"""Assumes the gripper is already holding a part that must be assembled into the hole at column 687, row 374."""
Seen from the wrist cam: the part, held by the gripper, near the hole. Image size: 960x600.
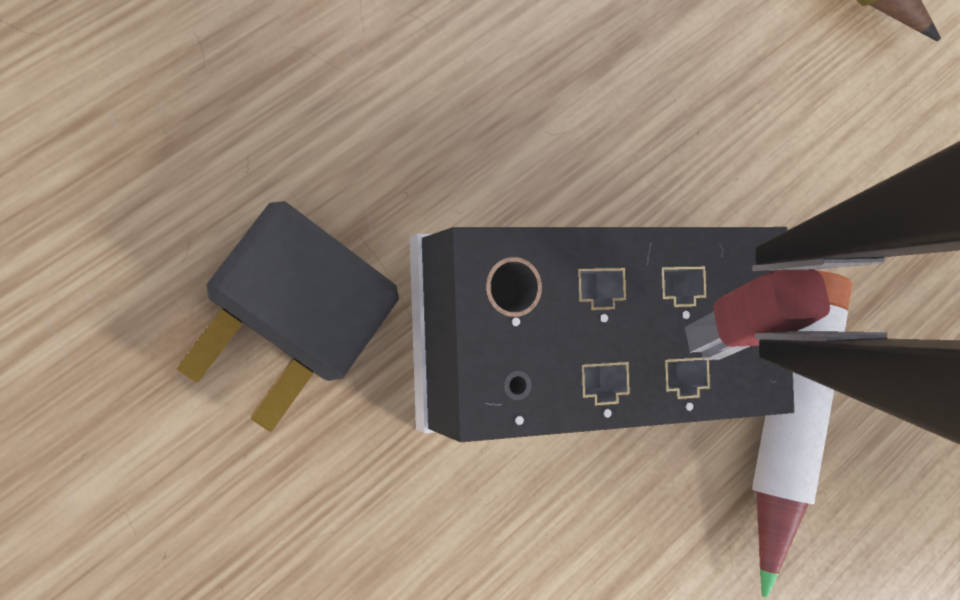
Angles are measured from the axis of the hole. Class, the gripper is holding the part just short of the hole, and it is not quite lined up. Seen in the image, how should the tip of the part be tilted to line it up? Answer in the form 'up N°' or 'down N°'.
up 16°
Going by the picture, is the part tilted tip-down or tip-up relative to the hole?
tip-down
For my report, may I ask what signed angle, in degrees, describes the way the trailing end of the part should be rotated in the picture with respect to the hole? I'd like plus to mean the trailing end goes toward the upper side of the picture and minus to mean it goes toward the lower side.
-16°
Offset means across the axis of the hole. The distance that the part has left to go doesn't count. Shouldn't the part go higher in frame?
No
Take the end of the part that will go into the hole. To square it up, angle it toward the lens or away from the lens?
Toward the lens
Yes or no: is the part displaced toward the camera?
Yes
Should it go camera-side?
No.
